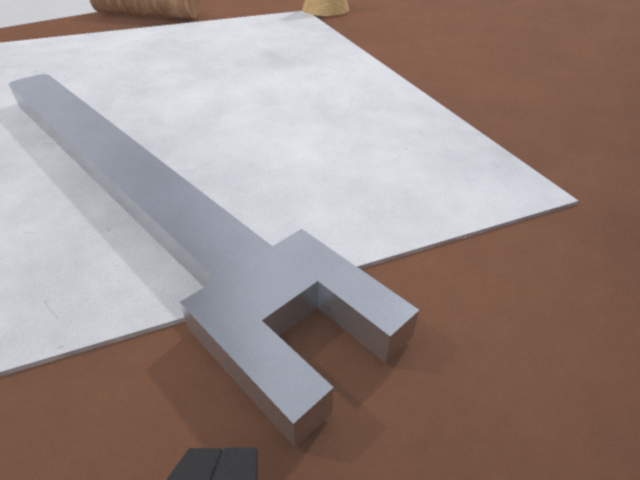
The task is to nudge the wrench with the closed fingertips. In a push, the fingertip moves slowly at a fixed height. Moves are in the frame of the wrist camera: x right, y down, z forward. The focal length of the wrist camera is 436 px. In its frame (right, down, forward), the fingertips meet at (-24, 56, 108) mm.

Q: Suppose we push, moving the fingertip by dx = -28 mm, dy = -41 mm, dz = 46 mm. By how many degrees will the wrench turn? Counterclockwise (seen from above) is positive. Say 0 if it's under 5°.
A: 0

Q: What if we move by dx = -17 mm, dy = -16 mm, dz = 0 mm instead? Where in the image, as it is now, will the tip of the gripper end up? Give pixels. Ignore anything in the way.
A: (155, 399)
